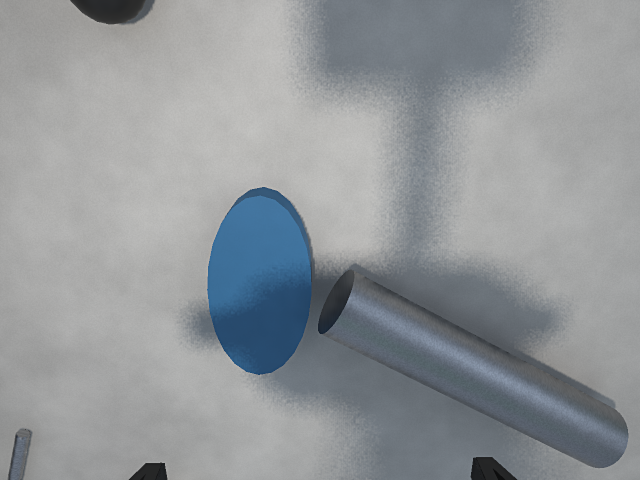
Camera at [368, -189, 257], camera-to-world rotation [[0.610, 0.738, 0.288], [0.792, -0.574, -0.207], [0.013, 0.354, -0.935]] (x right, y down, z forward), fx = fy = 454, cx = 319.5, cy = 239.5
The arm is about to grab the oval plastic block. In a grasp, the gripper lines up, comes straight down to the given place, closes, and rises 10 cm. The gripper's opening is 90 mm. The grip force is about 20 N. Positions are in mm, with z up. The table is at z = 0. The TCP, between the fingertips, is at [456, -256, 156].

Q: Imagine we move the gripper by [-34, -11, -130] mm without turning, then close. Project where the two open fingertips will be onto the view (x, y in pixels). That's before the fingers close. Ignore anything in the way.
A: [180, 246] and [345, 243]

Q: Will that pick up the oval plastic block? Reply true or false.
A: false
